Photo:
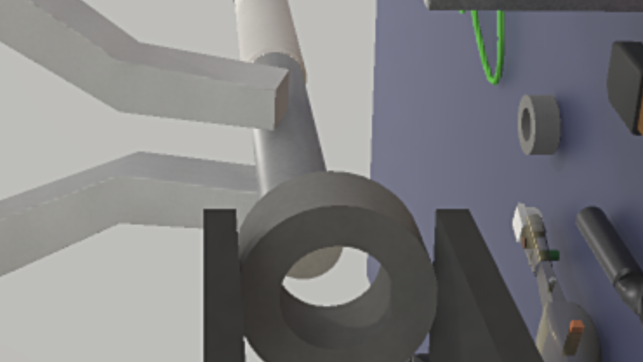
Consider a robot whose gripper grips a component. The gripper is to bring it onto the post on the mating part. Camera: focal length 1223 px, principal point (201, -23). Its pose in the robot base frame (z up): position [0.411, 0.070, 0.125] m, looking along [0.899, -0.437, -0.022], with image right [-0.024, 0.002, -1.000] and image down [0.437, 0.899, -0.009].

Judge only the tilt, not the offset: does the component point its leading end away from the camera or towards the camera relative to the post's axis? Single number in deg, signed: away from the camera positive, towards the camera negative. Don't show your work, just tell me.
0
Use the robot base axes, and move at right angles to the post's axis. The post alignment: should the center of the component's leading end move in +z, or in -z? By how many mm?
0.0 mm
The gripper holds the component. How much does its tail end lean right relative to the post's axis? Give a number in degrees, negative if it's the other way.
0
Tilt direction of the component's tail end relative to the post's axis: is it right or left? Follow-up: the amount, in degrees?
0 deg
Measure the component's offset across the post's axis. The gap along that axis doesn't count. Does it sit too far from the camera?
No.
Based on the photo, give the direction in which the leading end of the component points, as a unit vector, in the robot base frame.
[0.76, -0.65, -0.02]
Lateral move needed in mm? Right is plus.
-2.4 mm
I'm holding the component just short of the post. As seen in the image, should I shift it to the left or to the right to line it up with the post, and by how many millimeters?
To the left, 2.4 mm
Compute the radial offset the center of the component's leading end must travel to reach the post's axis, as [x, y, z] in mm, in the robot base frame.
[7.5, 8.9, 0.0]
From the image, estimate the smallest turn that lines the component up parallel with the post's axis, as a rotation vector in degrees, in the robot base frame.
[0, 0, 0]
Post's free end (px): (303, 243)
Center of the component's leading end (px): (327, 257)
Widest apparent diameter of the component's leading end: 189 px
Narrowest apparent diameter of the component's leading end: 171 px
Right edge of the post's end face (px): (343, 236)
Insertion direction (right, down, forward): [0.00, -0.25, 0.97]
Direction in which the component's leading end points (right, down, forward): [0.00, -0.25, 0.97]
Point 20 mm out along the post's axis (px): (318, 324)
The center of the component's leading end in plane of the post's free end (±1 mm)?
No
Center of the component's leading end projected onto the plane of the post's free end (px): (306, 158)
